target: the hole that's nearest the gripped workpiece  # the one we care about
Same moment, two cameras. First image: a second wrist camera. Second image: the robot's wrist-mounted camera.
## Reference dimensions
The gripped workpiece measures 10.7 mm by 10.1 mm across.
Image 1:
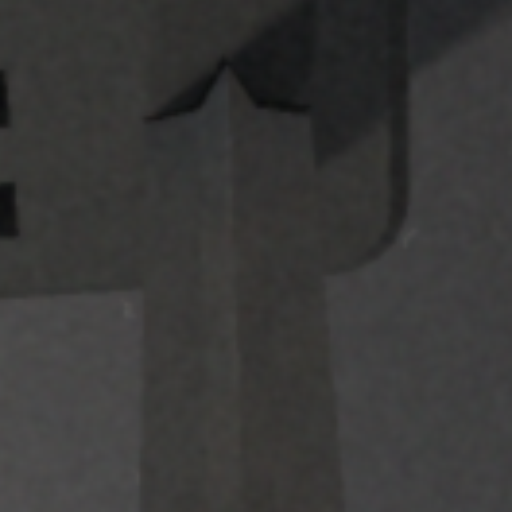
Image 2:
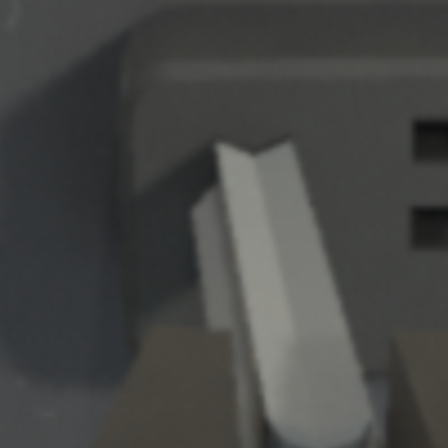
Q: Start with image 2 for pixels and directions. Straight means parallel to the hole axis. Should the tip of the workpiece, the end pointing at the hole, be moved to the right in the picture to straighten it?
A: Yes
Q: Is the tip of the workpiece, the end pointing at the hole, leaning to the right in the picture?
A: No
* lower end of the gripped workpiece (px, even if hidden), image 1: [228, 139]
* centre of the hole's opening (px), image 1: [227, 138]
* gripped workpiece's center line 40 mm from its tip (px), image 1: [238, 435]
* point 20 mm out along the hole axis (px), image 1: [243, 268]
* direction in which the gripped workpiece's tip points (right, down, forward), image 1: [0.10, -0.56, 0.82]
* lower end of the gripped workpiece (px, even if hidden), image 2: [251, 188]
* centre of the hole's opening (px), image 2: [252, 187]
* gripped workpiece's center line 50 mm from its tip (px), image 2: [292, 368]
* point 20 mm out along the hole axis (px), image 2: [257, 253]
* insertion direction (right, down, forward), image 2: [-0.01, -0.40, 0.92]
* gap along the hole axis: 0.3 mm
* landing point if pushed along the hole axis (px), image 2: [251, 187]
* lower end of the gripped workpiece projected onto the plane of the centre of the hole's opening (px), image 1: [227, 137]
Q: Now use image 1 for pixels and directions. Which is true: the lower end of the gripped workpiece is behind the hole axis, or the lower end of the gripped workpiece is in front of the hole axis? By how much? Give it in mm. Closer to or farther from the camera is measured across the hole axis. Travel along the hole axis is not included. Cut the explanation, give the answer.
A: 0.0 mm
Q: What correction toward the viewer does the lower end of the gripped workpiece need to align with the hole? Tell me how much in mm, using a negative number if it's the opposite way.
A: 0.0
